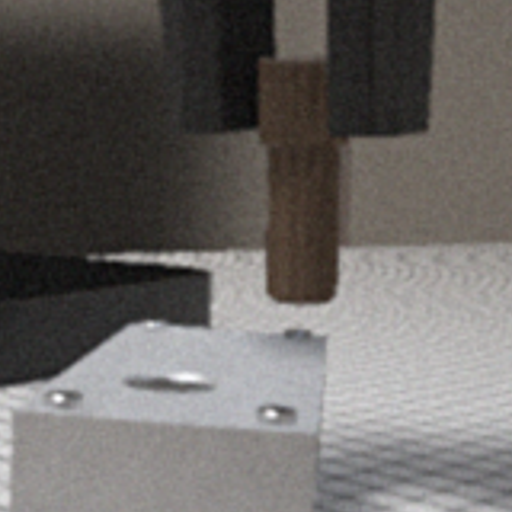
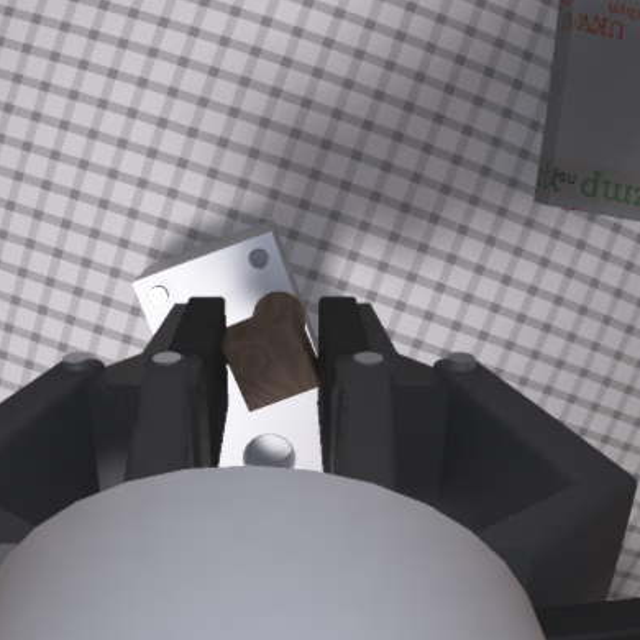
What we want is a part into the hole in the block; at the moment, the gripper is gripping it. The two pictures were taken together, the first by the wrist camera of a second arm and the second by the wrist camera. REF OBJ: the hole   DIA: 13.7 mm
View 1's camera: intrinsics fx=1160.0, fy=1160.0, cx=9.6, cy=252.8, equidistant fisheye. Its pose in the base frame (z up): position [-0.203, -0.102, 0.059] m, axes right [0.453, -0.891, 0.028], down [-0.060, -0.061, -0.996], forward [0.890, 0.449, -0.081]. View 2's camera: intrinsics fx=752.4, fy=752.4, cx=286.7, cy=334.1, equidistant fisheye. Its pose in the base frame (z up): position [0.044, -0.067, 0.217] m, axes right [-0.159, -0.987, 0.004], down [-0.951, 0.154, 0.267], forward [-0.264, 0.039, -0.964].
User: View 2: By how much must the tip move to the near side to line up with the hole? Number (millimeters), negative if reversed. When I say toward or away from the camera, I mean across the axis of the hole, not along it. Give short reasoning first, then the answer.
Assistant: View 2: tip at [279, 315], hole at [269, 458]
View 1: tip at [301, 302], hole at [171, 382]
Let g be the gap along the axis, d the offset away from view 2's camera, and s the offset to the right in view 2
s ≈ 1.2 mm
In view 2 it looks -35.5 mm out along the axis: 0.42 g + 0.91 d - 0.01 s = -35.5
In view 1 it looks 15.2 mm out along the axis: 0.98 g - 0.16 d - 0.09 s = 15.2
Solving: g = 8.6 mm, d = -43.0 mm
Answer: -43.0
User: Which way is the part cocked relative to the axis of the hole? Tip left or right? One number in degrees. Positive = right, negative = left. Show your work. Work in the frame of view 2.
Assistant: Tip at [279, 315]
30 mm back along its center line: [273, 348]
If it were straight, that would be at [278, 350]
The difference has a component of 5.3 px left
At about 4.73 px/mm, that's 5.3 / 4.73 = 1.1 mm
Its rear end leans asin(1.1 / 30) = 2° that way, so its tip points right
Answer: 2
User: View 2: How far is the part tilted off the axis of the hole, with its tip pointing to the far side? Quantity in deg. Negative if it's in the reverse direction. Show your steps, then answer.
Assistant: If it were straight, the part would be seen about 14° from end-on
It's seen about 14° from end-on
Its rear end leans 14 - 14 = 0°
Answer: 0
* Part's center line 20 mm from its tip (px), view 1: [303, 189]
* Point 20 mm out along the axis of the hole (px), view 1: [177, 247]
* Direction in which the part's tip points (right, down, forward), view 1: [0.00, 1.00, 0.05]
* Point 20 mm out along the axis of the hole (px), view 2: [267, 491]
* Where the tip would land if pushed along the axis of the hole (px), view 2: [279, 307]
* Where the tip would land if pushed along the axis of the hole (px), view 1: [298, 349]
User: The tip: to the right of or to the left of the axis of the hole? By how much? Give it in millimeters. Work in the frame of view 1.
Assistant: 20.4 mm right
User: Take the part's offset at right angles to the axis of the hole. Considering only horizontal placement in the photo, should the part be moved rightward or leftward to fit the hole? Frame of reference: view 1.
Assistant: It should be moved leftward.
